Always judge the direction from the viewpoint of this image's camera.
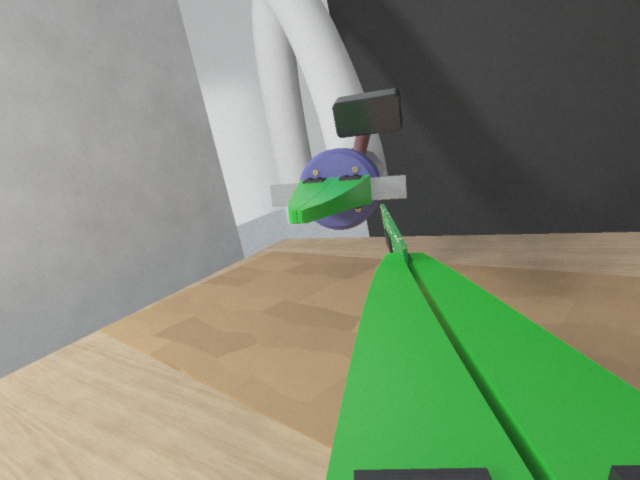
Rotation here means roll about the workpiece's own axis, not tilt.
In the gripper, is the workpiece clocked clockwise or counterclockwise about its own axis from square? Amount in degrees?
10 degrees counterclockwise
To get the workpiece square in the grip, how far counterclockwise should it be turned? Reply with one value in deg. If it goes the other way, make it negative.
-10
